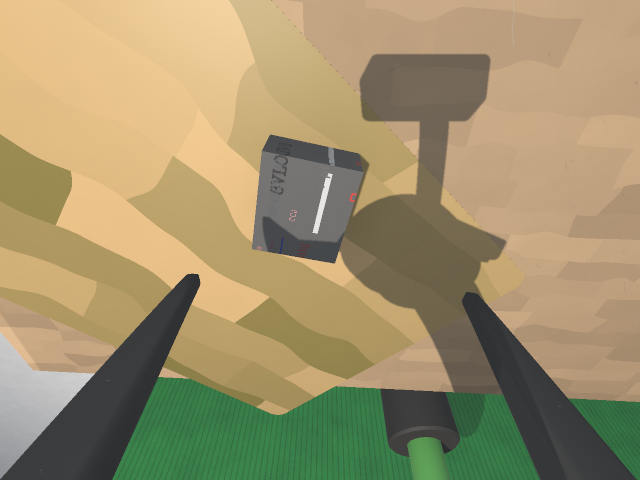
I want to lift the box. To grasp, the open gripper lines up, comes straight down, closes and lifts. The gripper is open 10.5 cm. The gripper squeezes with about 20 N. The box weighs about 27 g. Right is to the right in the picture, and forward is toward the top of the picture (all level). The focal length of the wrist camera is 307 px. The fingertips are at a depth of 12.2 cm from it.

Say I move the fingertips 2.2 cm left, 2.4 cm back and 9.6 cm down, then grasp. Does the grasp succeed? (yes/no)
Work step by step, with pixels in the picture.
Open fingertips: (222, 209) and (373, 220)
Their height above the table: 0.4 cm
Way in: clear.
The fingers overlap it by 2.5 cm from their tips.
Width at the pads: 5.6 cm
Once gripped, the pads press on it about 10° from head-on.
Weight: about 27 g
Center of mass: (304, 202), 1.6 cm horizontally from the middle of where it's gripped
The pads can hold that.
Answer: yes

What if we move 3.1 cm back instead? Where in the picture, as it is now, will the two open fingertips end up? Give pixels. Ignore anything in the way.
(215, 330) and (445, 344)

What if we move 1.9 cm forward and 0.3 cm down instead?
(189, 234) and (475, 254)

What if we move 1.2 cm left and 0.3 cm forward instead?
(167, 273) and (435, 291)

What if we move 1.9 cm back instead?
(209, 311) and (452, 326)

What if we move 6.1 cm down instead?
(236, 202) and (424, 216)

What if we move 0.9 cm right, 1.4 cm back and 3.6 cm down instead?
(246, 251) and (449, 265)

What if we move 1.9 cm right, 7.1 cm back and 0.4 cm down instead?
(268, 372) and (461, 383)
